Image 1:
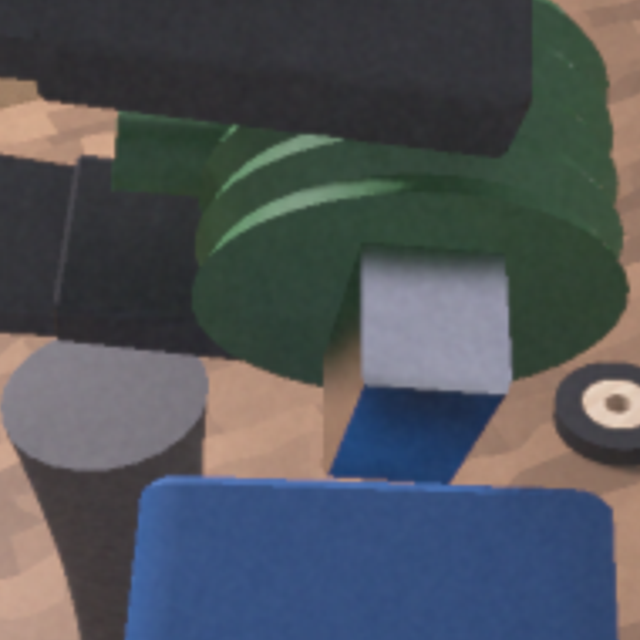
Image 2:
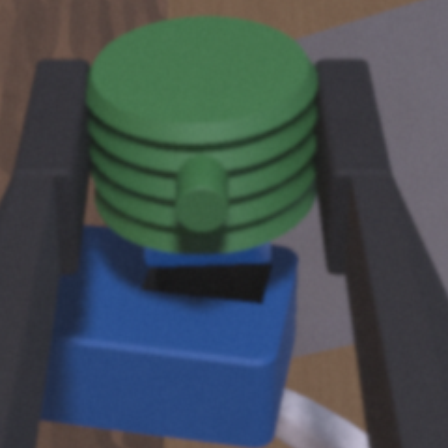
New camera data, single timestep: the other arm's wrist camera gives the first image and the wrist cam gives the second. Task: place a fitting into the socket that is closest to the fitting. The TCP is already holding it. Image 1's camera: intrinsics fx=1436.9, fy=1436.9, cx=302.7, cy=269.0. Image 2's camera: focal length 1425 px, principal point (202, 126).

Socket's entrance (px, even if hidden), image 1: (431, 540)
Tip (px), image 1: (410, 438)
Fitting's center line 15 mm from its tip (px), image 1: (407, 251)
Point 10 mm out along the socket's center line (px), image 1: (433, 403)
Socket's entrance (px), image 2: (207, 277)
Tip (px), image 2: (208, 244)
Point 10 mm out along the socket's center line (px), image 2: (207, 222)
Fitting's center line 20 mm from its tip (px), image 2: (202, 130)
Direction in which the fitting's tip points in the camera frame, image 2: [0.04, 0.84, 0.53]
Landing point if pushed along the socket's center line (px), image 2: (208, 283)
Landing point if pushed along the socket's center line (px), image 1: (408, 538)

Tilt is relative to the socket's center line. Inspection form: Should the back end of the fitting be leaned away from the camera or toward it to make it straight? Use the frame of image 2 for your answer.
The back end should be leaned 2° away from the camera.

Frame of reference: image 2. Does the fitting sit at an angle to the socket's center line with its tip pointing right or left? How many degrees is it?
2 degrees right

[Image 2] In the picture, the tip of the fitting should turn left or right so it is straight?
left

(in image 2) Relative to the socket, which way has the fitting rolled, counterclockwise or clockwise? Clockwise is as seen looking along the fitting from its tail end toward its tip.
Counterclockwise

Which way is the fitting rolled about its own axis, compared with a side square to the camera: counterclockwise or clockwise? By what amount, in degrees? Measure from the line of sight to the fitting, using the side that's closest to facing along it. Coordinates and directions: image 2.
1 degree clockwise

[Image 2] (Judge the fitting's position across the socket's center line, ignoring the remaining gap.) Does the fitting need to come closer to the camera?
No.

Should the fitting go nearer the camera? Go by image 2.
No

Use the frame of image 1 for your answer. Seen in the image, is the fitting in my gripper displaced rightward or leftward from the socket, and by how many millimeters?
Leftward, 2 mm
